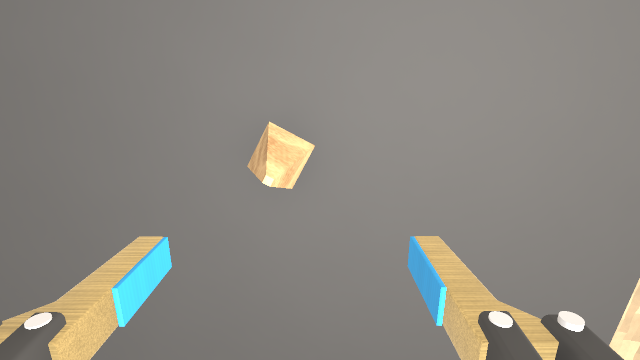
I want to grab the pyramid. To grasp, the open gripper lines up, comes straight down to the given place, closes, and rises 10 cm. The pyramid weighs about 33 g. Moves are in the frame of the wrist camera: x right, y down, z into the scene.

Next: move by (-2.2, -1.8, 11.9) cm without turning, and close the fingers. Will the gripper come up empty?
Yes.

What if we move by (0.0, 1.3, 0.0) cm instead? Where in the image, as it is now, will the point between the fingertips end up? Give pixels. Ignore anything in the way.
(289, 288)

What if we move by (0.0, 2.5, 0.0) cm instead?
(289, 323)

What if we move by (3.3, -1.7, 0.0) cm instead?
(382, 202)

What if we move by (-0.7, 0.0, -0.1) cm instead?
(269, 252)

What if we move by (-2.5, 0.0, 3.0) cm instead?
(239, 237)

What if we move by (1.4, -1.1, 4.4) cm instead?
(327, 210)

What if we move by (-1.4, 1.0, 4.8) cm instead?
(271, 250)

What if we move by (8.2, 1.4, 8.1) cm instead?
(438, 245)
